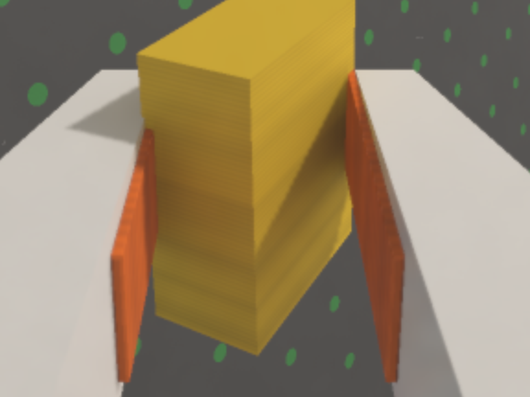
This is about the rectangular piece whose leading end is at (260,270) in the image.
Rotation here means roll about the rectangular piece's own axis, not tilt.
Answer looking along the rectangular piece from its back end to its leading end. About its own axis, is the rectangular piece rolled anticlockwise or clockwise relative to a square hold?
Clockwise
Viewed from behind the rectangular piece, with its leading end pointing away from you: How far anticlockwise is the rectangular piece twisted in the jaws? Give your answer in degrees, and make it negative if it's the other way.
-29
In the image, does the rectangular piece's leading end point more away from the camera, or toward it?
Away
